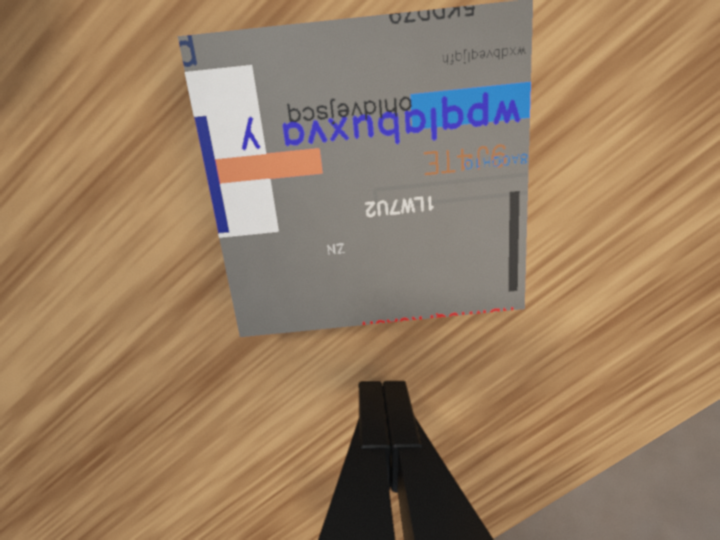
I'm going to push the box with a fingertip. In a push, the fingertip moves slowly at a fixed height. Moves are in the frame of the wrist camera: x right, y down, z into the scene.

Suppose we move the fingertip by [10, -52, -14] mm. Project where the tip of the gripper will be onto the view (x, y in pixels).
[411, 267]

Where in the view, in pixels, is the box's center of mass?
[367, 185]

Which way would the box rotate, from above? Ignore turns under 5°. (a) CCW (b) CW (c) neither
a
